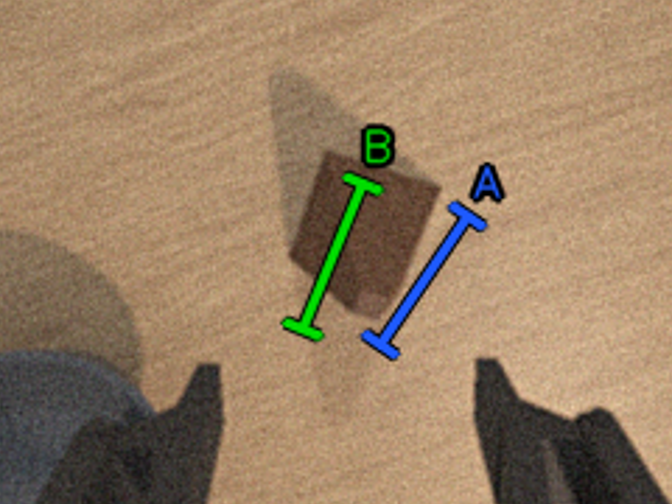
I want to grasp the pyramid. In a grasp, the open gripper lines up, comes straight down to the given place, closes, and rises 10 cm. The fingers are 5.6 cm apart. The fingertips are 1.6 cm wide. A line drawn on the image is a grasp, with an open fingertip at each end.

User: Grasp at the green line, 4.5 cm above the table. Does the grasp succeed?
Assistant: Yes.
